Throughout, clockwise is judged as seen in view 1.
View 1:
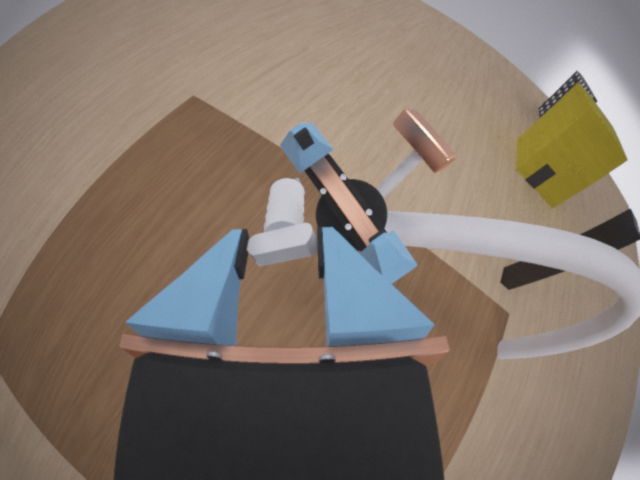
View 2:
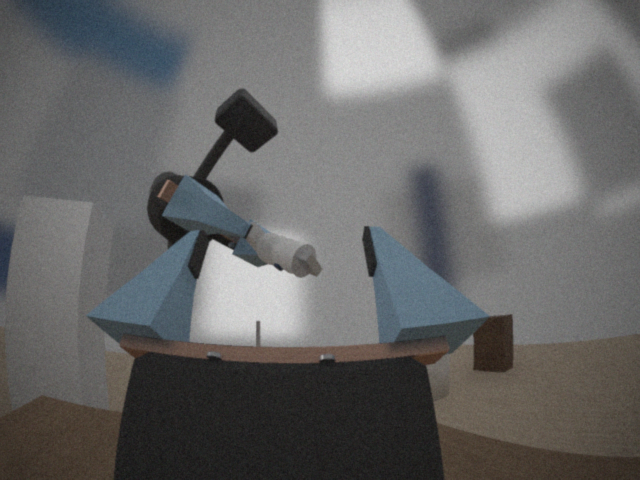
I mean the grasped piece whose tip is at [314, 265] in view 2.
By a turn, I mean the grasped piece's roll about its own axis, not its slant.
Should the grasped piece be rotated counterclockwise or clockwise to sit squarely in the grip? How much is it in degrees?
clockwise, 16 degrees
